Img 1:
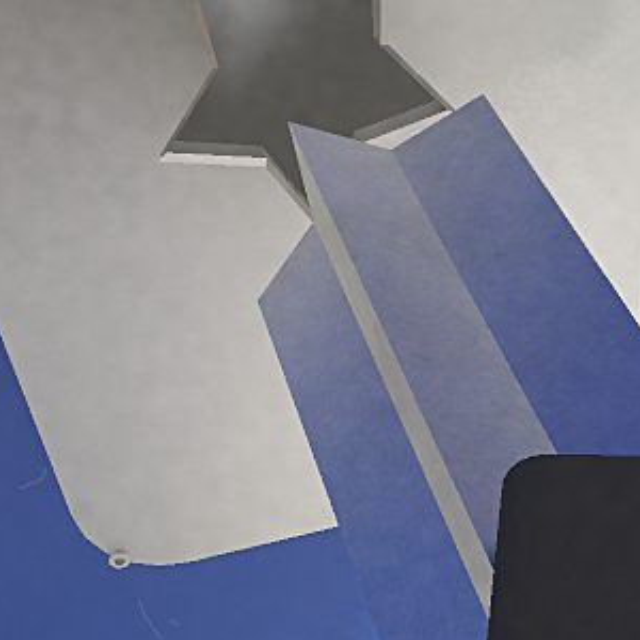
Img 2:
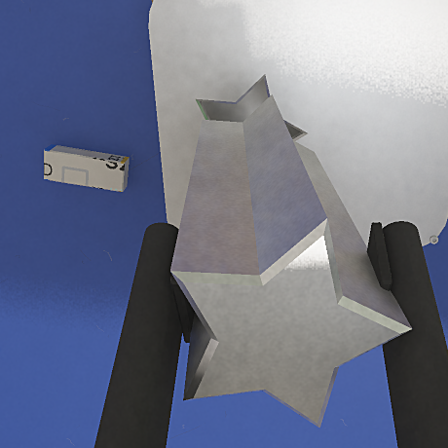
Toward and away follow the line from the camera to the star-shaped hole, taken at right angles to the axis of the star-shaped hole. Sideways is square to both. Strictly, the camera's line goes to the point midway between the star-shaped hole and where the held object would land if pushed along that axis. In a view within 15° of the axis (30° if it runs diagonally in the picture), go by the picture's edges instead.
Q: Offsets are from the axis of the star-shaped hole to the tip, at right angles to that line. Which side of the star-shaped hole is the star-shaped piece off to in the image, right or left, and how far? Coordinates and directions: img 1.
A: Right, 1 mm

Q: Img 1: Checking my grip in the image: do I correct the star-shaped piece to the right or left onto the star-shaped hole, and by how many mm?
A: Left, 1 mm

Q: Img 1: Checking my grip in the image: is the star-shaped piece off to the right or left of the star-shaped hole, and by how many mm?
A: Right, 1 mm

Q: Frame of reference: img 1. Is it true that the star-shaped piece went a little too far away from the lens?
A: Yes

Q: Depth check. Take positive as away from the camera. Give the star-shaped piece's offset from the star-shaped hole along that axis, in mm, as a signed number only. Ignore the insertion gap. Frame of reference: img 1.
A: +4

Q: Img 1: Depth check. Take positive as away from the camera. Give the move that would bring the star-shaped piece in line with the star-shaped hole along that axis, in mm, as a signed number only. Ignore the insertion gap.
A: -4

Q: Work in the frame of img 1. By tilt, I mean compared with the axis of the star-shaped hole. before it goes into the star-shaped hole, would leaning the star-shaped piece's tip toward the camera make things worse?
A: yes

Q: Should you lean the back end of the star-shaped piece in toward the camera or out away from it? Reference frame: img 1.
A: toward

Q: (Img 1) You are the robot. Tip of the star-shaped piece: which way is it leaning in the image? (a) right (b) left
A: a
